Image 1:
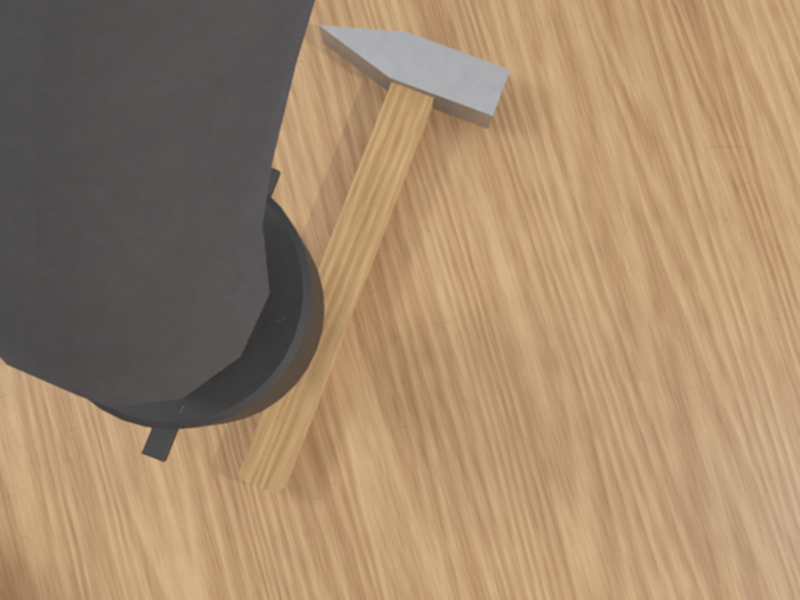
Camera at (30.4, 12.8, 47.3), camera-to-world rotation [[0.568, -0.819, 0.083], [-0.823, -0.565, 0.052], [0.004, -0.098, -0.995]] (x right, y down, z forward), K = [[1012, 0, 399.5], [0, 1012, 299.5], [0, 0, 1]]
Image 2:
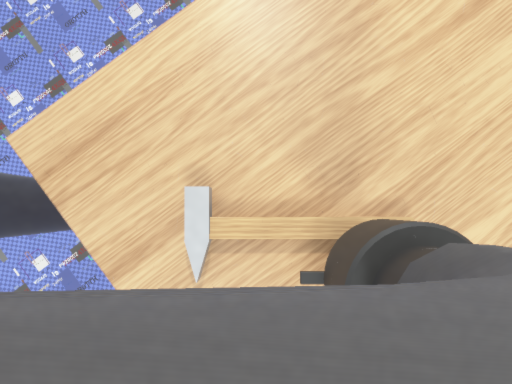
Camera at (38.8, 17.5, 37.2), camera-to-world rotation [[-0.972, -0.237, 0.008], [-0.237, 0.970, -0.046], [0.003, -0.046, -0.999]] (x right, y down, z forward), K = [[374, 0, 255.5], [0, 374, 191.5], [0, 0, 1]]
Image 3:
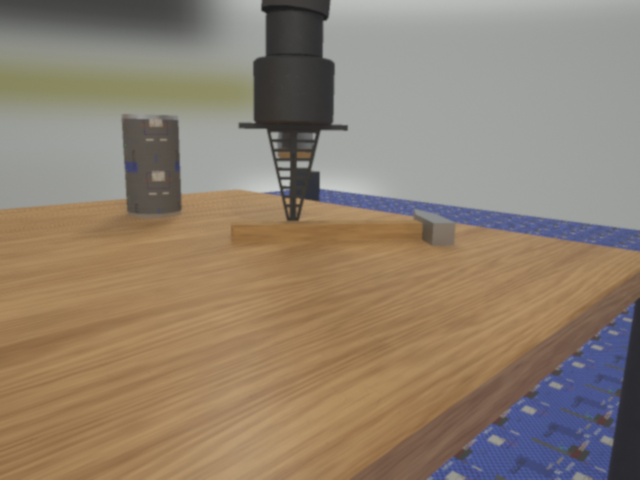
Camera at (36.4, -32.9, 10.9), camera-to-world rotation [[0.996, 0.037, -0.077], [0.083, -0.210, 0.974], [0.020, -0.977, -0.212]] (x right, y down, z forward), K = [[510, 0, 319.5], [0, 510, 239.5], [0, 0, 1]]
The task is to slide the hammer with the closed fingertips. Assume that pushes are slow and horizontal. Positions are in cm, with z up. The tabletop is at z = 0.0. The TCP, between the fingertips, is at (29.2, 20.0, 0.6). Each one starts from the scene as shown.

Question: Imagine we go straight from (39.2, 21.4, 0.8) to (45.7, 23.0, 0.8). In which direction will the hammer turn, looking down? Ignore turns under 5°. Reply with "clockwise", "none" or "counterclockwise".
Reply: clockwise

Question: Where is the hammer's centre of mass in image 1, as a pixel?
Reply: (416, 100)

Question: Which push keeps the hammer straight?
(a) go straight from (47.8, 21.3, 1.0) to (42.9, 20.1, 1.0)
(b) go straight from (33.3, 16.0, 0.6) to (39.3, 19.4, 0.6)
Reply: (a)

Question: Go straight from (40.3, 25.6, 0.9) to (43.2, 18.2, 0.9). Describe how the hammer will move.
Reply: It slides along with almost no turn.

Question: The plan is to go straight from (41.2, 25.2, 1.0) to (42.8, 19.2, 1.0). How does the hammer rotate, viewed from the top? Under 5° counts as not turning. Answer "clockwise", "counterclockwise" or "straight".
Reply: straight
